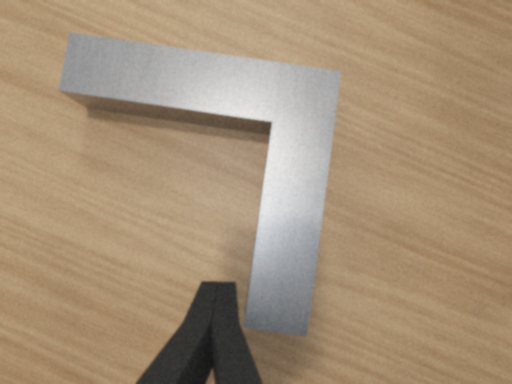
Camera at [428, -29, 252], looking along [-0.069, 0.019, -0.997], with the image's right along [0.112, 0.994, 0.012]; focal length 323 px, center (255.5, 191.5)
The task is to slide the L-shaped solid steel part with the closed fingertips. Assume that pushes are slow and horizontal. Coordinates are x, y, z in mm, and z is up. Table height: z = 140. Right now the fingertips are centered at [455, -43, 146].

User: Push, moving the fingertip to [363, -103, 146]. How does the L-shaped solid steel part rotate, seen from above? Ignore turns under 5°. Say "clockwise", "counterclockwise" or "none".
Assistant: none

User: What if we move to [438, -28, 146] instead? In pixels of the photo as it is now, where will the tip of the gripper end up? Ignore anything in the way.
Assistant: [260, 245]
